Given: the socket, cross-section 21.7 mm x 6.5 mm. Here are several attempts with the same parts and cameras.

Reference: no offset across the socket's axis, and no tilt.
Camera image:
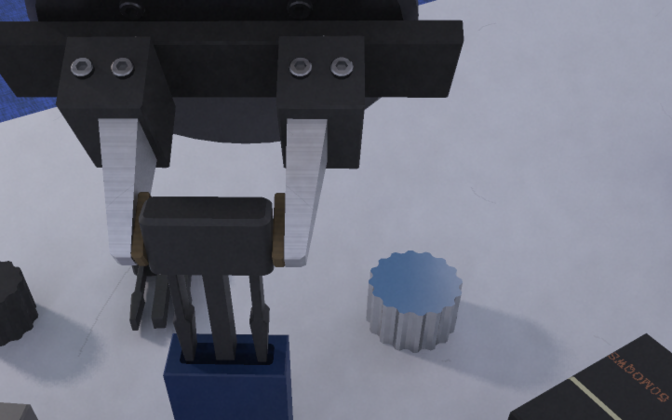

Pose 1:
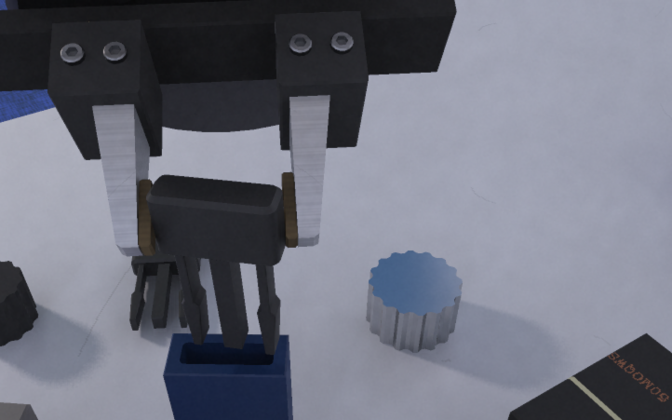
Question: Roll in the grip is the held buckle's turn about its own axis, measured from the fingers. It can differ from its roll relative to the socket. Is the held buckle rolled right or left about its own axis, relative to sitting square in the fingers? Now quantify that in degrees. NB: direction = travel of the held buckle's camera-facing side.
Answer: left, 16 degrees
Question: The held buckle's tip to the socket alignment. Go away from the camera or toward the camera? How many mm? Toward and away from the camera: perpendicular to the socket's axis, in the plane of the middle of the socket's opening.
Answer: away, 0.5 mm
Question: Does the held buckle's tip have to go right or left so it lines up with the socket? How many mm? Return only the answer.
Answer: left, 2.6 mm
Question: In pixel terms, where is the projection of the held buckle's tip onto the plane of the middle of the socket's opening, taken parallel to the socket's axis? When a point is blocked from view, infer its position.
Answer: (238, 353)
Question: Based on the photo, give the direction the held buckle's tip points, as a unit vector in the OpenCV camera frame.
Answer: [0.03, 0.71, 0.70]

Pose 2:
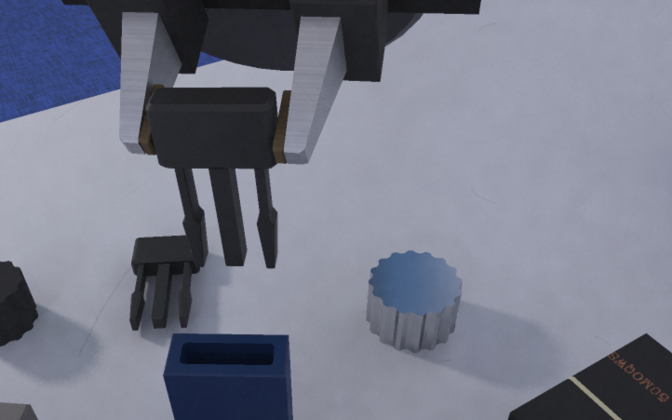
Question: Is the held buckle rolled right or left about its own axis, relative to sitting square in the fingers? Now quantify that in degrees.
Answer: right, 6 degrees
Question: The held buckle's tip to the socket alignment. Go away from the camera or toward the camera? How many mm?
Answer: toward, 15.9 mm
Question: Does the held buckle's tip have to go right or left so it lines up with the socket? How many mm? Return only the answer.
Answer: left, 5.1 mm
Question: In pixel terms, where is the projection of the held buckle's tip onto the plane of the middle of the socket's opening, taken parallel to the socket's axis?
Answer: (241, 302)
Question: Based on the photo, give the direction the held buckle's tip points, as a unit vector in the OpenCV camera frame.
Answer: [0.05, 0.73, 0.68]

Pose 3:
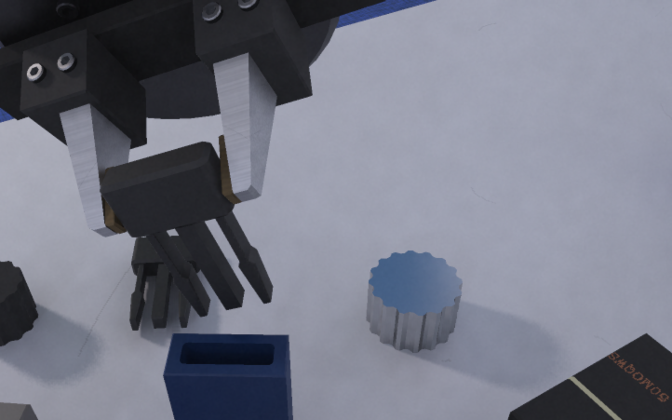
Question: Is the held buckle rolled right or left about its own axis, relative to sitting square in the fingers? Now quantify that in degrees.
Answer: 0 degrees
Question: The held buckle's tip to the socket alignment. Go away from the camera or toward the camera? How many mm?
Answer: toward, 13.0 mm
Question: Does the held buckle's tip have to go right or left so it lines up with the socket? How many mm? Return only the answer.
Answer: left, 3.8 mm
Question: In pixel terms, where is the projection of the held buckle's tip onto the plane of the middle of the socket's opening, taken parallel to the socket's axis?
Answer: (237, 311)
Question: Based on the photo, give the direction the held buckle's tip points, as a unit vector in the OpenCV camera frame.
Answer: [0.34, 0.68, 0.65]

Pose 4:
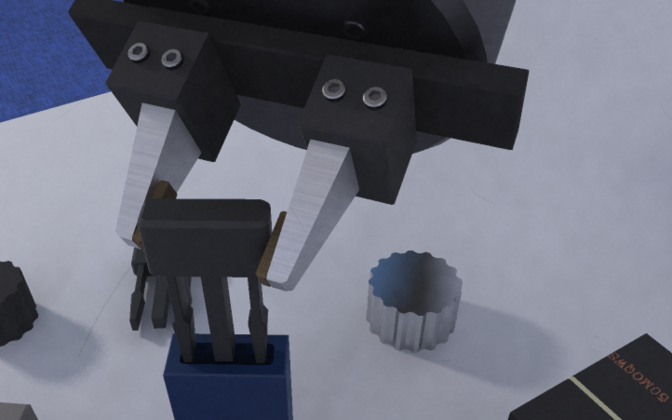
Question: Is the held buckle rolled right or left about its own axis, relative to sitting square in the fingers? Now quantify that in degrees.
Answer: right, 21 degrees
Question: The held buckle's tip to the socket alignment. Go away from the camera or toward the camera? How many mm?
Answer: toward, 0.1 mm
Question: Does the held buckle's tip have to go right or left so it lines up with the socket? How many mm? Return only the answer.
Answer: right, 0.3 mm
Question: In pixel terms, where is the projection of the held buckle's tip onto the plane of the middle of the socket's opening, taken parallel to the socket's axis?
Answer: (225, 353)
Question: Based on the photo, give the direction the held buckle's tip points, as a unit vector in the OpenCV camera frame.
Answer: [0.02, 0.72, 0.70]
